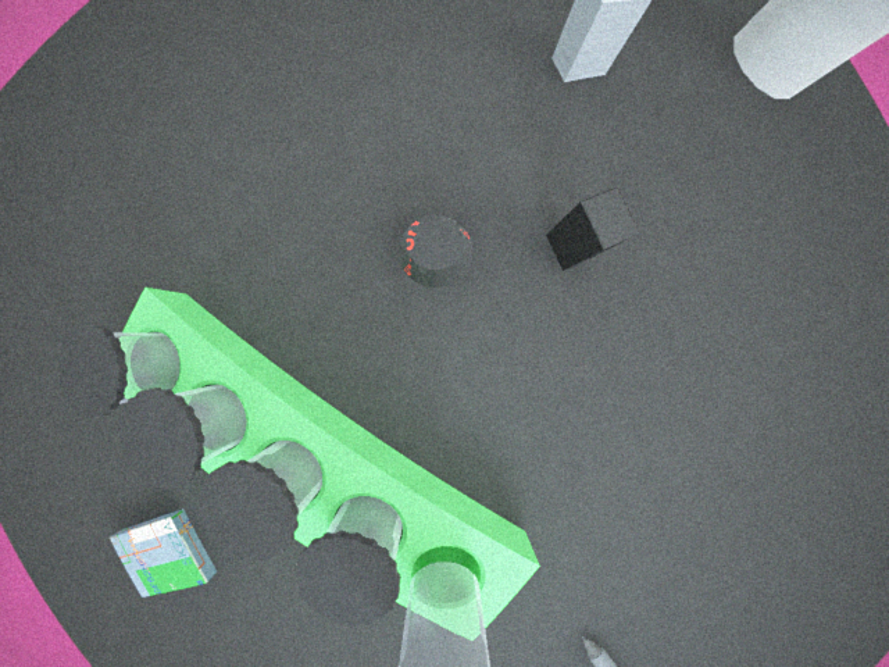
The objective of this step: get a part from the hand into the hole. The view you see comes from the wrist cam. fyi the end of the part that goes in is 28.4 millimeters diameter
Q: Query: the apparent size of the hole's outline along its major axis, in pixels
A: 70
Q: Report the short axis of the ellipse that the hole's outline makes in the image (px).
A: 57
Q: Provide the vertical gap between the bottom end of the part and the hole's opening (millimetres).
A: 9
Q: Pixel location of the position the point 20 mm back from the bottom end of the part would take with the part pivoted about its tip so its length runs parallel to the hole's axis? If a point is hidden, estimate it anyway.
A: x=444, y=616
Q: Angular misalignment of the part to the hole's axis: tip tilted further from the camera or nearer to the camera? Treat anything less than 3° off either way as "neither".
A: neither
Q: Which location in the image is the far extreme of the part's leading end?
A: x=444, y=613
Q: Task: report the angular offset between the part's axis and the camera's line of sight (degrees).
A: 32.4
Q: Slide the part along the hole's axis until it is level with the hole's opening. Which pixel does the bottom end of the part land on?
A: x=444, y=578
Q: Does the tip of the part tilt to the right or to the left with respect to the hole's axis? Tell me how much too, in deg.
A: 0.3° right
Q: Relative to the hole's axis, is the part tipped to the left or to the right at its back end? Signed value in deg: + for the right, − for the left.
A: -0.3
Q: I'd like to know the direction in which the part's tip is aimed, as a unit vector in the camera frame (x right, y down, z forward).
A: [0.00, 0.00, 1.00]
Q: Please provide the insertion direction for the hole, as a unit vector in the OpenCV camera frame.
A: [-0.01, 0.00, 1.00]
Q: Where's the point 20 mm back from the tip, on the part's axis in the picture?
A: x=444, y=616
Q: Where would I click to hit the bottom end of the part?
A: x=444, y=589
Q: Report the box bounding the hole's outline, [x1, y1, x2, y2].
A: [411, 548, 481, 605]
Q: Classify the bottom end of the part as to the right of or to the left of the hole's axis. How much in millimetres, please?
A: 1 mm left
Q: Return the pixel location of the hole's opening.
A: x=446, y=577
